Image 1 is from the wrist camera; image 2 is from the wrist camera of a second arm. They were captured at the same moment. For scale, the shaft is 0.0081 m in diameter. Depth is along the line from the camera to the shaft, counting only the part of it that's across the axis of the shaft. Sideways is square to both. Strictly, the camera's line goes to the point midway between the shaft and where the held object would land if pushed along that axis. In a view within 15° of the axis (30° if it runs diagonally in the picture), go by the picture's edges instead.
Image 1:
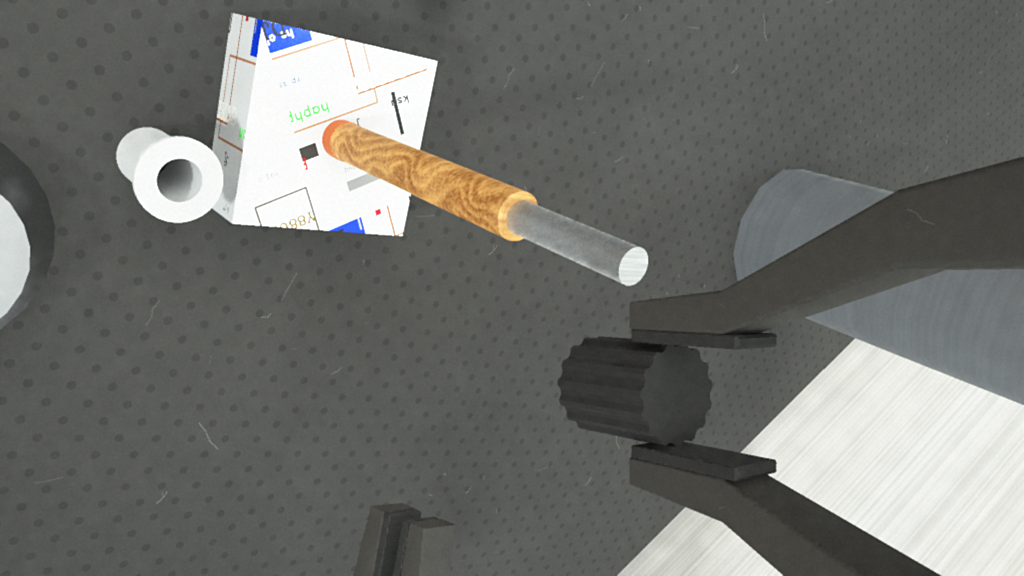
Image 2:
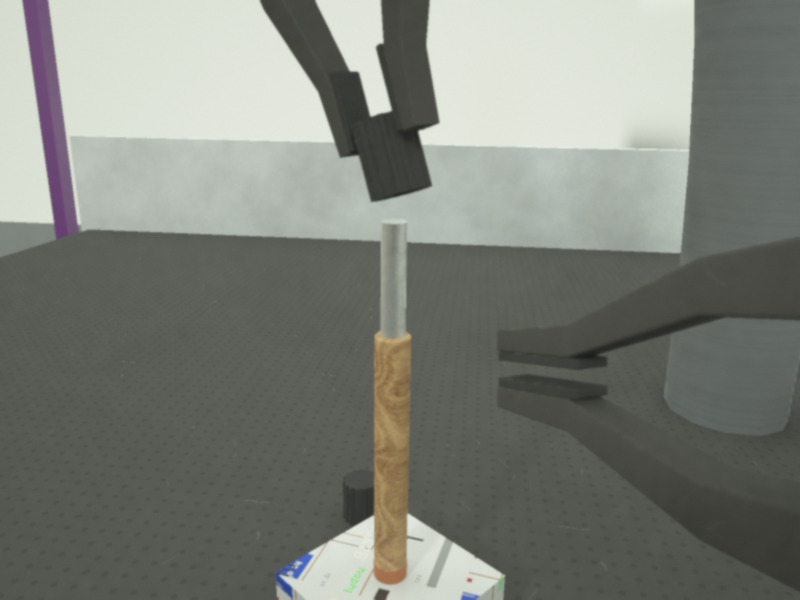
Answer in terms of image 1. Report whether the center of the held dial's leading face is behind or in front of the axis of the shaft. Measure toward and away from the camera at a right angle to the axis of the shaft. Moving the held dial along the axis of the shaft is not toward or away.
In front
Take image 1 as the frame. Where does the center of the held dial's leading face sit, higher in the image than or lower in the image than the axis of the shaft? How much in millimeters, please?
Lower, 23.3 mm
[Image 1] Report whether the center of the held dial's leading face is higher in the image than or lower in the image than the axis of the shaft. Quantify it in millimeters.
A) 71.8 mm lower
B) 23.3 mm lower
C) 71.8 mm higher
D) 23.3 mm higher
B
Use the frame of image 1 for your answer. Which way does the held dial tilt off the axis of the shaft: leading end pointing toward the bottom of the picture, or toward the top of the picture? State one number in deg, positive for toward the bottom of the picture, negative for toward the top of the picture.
17
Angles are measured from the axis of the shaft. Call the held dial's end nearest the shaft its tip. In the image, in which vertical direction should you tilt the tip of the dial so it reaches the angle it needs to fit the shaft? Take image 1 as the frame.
Up
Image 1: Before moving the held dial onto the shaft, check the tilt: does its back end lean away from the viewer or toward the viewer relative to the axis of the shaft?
Toward
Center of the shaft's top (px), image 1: [633, 266]
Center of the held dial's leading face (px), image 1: [593, 383]
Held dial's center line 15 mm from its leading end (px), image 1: [653, 391]
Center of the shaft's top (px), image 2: [394, 221]
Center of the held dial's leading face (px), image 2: [401, 194]
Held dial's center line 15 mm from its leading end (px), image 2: [387, 139]
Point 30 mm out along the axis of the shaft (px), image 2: [395, 121]
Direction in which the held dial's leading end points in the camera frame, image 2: [0.25, 0.96, 0.09]
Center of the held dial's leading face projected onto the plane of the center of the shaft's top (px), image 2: [401, 237]
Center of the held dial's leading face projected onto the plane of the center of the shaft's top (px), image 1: [552, 358]
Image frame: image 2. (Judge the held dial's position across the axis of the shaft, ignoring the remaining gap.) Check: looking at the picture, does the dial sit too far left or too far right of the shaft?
Too far right
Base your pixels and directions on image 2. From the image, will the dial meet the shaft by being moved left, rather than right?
Yes
